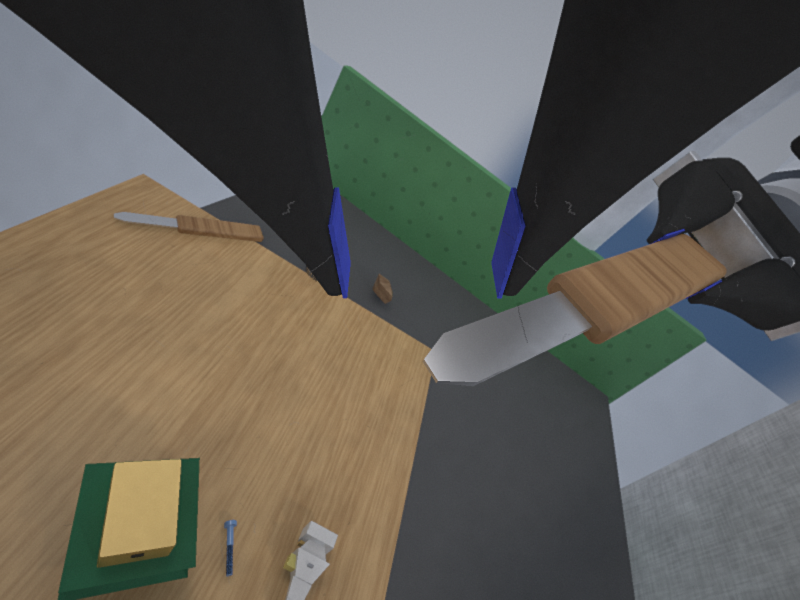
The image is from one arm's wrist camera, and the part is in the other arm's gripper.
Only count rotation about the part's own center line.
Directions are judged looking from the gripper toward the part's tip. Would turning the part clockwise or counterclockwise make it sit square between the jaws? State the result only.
Counterclockwise
